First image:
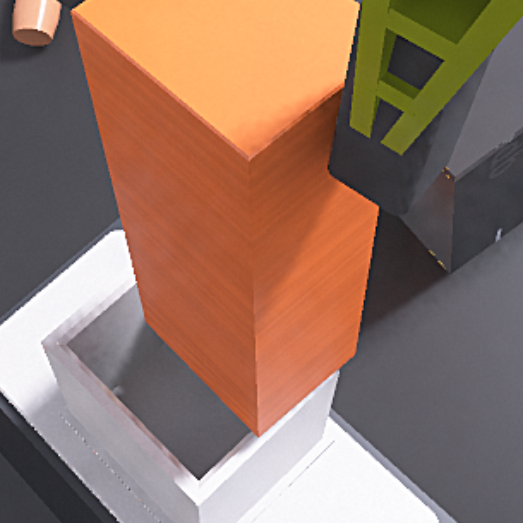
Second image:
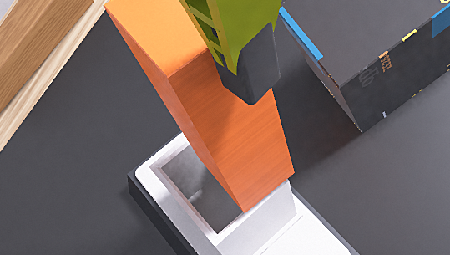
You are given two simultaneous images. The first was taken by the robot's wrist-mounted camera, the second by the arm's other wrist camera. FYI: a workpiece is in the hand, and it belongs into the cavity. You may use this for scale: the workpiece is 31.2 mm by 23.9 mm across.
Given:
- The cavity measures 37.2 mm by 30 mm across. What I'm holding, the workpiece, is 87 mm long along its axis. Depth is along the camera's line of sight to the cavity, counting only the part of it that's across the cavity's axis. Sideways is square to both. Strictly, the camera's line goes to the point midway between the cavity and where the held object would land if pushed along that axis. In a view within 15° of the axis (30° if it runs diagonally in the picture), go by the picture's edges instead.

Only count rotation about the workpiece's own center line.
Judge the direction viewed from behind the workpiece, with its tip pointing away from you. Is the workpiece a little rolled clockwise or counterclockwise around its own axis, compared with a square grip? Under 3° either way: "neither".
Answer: Clockwise
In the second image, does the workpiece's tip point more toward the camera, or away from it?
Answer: Away
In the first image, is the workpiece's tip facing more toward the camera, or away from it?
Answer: Away
